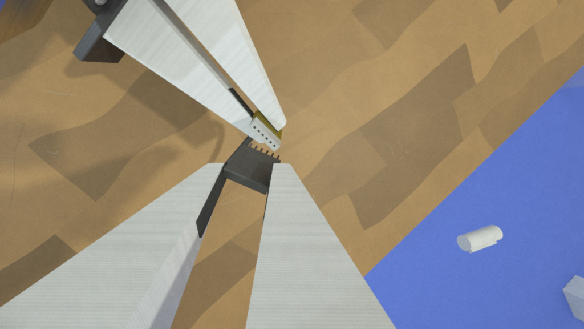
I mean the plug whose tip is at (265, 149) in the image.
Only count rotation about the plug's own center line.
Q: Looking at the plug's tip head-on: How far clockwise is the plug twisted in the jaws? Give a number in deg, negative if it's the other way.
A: -22

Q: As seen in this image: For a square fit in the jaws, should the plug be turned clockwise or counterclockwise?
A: Counterclockwise

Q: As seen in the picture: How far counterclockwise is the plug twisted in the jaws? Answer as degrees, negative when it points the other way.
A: -22
